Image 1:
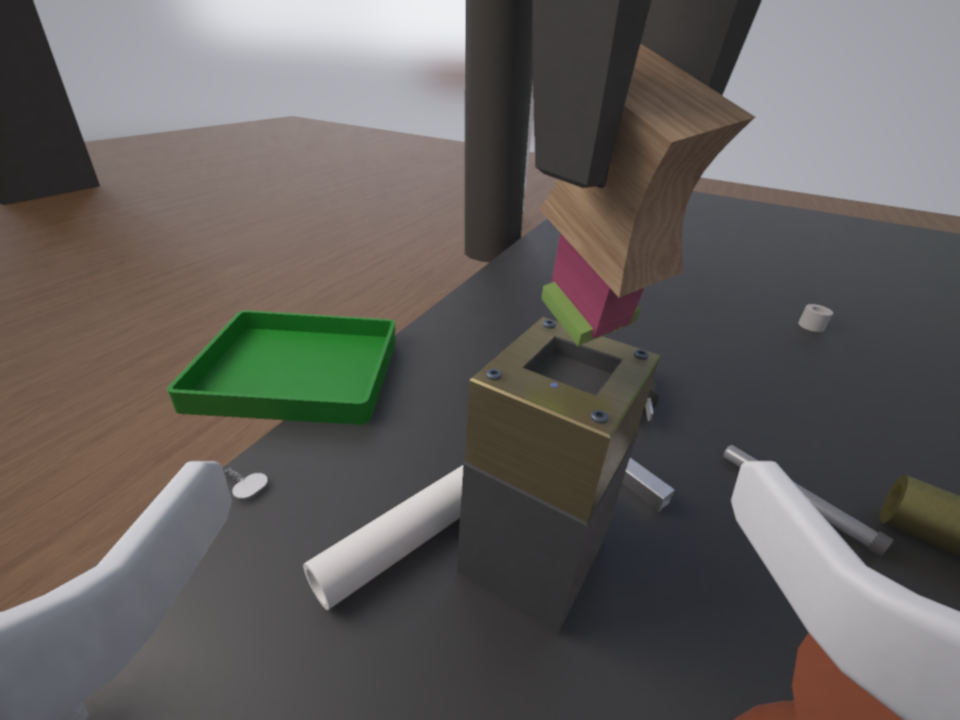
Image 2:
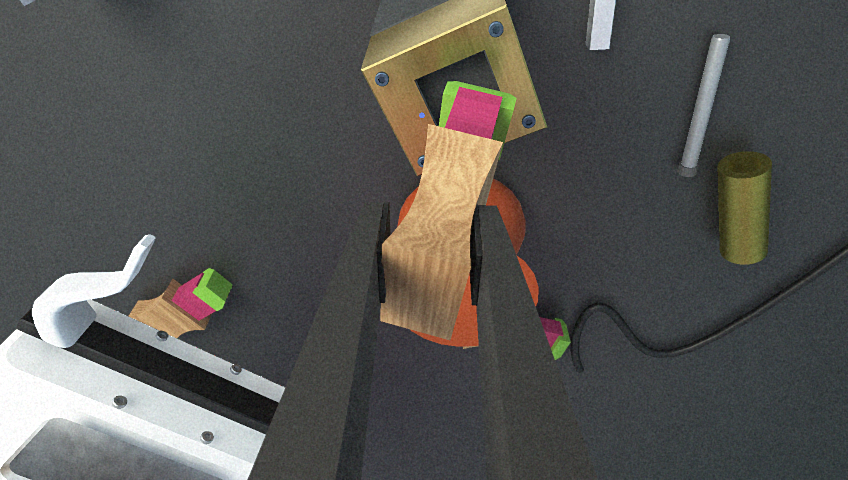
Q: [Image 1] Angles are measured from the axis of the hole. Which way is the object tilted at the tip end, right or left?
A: Left

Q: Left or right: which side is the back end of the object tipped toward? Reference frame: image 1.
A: Right

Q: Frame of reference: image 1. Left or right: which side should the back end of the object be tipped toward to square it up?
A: Left

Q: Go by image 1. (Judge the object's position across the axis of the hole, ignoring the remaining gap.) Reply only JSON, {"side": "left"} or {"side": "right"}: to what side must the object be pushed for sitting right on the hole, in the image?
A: {"side": "left"}

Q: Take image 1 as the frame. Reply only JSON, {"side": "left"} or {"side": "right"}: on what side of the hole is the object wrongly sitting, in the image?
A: {"side": "right"}

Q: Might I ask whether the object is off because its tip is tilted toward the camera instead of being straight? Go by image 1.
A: No

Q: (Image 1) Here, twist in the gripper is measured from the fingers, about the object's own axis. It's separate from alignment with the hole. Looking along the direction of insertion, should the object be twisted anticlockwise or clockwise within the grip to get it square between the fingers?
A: anticlockwise

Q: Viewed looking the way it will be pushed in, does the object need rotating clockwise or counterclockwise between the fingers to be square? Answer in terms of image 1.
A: counterclockwise

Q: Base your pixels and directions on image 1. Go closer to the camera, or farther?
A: Closer.

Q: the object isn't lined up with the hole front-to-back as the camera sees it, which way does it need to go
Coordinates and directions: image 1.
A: forward, toward the camera

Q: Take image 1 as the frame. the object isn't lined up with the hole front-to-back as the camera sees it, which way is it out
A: back, away from the camera

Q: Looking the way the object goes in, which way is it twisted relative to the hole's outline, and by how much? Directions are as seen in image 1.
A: Clockwise, 31°
